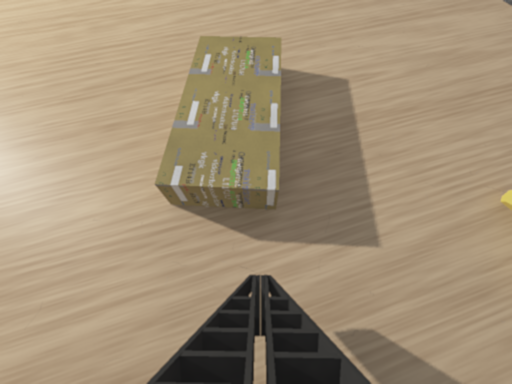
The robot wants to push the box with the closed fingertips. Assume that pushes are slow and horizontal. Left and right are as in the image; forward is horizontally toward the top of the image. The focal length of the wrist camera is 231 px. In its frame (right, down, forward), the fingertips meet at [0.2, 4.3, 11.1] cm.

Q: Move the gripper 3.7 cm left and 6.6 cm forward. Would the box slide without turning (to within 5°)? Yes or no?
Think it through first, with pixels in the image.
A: The push goes from [260, 281] to [199, 167].
In the image, it goes mostly up.
The center of mass is at [232, 110]. Projected to the push's height, it's at [231, 102].
The push's line passes left of the center of mass.
Pushing up, left of the center of mass, turns it clockwise.
Answer: No

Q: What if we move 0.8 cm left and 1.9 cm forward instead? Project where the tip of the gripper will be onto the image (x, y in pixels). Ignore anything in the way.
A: [243, 243]

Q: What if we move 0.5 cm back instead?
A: [260, 293]

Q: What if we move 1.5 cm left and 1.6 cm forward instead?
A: [229, 248]

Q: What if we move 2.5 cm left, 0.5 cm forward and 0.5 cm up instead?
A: [207, 268]
